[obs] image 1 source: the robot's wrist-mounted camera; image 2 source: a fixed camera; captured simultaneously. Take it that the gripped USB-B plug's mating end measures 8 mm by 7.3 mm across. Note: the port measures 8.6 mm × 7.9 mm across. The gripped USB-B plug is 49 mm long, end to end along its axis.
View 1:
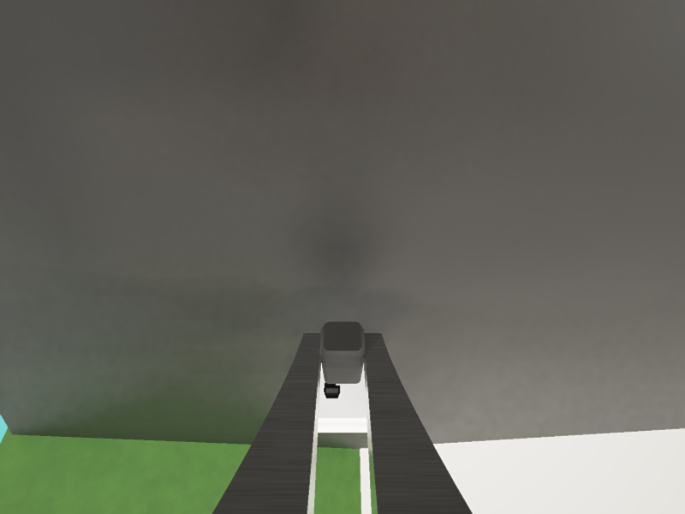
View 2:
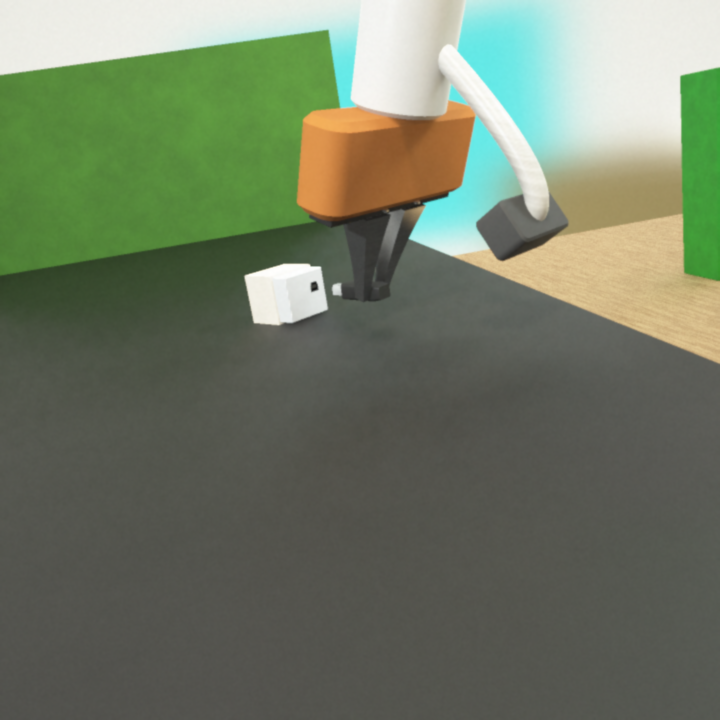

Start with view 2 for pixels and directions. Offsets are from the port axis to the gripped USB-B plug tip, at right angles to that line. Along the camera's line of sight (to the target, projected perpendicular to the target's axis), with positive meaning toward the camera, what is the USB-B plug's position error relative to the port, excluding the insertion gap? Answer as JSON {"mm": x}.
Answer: {"mm": 4.7}

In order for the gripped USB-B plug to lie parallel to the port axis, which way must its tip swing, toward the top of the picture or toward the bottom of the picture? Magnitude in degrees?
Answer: 1° down

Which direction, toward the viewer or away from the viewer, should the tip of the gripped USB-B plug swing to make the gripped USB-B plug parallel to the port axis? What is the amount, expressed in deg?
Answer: 1° away

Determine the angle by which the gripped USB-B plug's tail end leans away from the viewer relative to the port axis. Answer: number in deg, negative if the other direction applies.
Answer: 1

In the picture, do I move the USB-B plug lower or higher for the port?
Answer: Move it higher in the picture.

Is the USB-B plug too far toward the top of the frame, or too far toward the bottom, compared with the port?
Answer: Too far toward the bottom
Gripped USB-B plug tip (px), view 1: (342, 376)
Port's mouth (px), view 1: (332, 390)
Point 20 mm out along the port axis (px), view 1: (331, 381)
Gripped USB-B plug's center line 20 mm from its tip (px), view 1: (342, 363)
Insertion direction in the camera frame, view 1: [-0.01, 0.53, 0.85]
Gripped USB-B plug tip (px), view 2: (335, 288)
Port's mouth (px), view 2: (314, 286)
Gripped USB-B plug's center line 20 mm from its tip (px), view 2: (355, 290)
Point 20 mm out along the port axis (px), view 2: (331, 286)
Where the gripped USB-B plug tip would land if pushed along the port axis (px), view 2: (309, 288)
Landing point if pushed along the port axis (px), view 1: (341, 390)
